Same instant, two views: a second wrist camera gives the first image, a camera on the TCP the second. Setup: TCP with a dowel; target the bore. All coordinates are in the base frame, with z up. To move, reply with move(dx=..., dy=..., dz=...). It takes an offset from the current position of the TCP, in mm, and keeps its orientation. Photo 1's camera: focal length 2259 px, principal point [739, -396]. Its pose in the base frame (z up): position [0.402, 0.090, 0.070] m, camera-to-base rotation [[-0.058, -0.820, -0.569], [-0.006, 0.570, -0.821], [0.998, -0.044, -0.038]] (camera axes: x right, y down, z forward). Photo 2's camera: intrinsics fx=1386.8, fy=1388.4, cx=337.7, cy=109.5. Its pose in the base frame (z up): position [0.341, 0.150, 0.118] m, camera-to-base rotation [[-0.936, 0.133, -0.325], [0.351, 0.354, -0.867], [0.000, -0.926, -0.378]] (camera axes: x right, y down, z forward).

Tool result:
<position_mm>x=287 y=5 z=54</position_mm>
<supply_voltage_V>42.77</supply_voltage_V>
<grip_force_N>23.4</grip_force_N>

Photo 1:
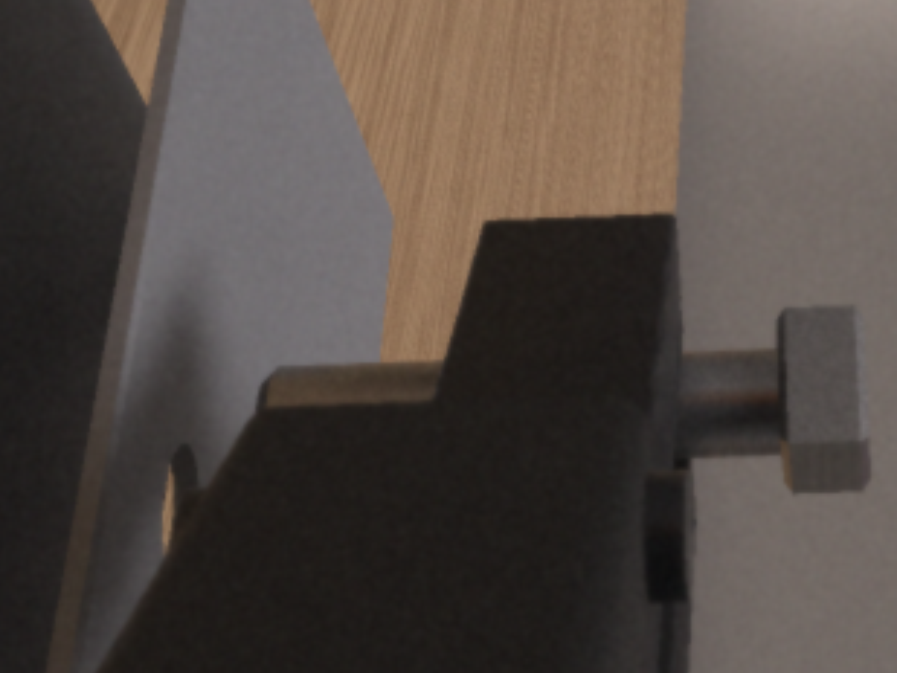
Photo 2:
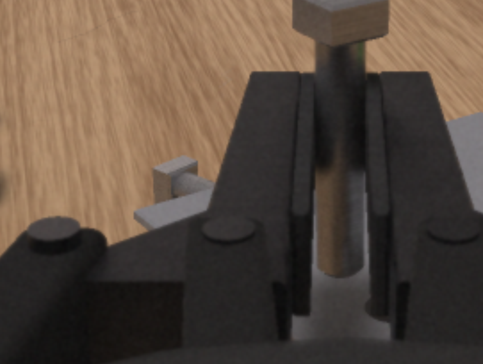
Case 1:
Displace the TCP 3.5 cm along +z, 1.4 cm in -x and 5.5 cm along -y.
move(dx=-14, dy=-55, dz=35)

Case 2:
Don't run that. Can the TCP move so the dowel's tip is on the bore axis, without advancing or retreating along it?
move(dx=-7, dy=1, dz=0)
